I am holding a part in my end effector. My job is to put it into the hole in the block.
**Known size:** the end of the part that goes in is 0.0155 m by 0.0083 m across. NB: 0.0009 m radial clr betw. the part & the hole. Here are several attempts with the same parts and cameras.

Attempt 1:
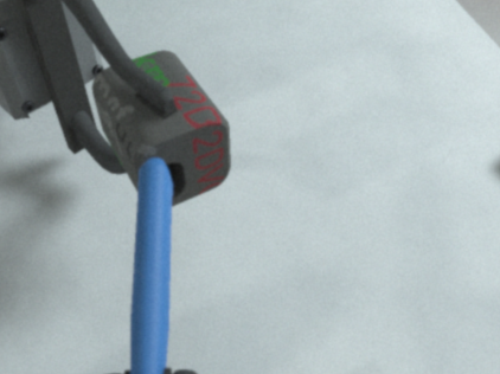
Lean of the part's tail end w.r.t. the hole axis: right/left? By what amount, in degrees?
left, 28 degrees

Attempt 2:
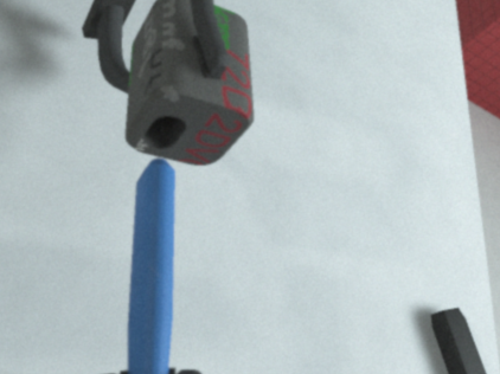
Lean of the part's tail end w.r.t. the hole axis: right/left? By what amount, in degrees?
0 degrees

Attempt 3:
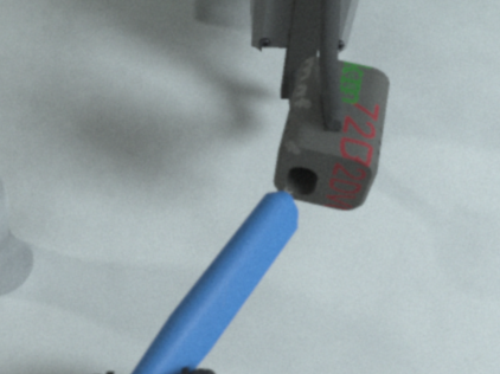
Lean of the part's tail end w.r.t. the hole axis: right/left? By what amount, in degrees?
left, 20 degrees

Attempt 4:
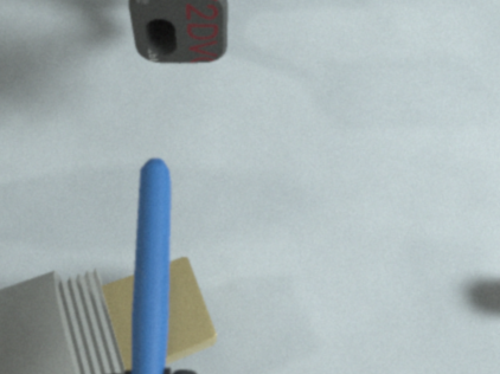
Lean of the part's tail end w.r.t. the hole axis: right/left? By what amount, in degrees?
0 degrees

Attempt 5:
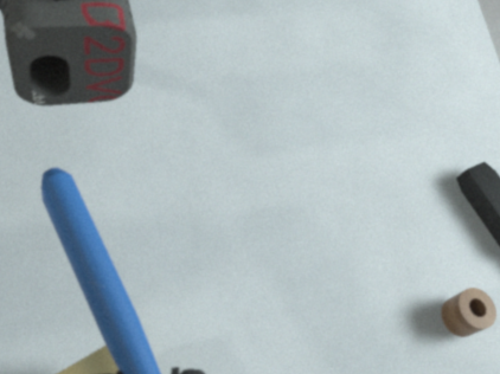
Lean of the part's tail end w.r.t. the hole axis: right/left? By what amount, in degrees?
right, 14 degrees
